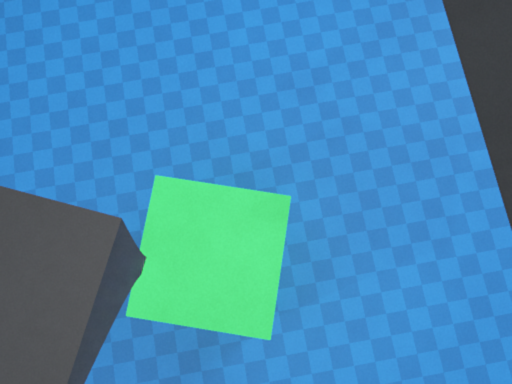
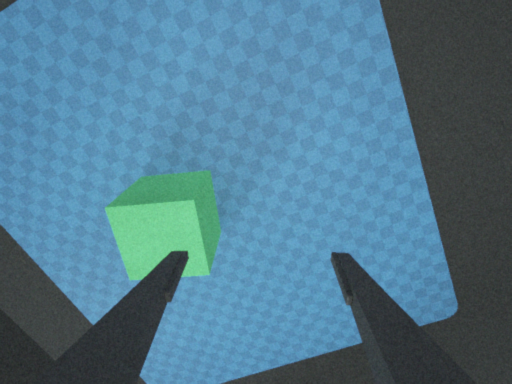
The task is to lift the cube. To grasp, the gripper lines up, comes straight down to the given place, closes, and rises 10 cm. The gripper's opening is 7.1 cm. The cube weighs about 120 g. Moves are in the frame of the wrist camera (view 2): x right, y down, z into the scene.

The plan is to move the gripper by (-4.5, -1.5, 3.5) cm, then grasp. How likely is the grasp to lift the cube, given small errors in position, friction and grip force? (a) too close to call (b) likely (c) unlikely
c

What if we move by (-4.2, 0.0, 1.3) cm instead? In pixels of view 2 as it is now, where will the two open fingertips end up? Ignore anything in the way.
(118, 248) and (247, 250)

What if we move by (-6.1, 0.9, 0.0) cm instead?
(66, 271) and (207, 273)

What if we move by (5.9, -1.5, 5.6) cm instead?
(291, 215) and (394, 216)

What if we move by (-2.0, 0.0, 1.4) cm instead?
(158, 248) and (287, 250)

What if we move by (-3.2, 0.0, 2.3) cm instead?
(142, 245) and (264, 246)

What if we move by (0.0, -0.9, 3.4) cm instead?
(201, 227) and (316, 228)

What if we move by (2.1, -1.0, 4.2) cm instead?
(235, 224) and (345, 225)
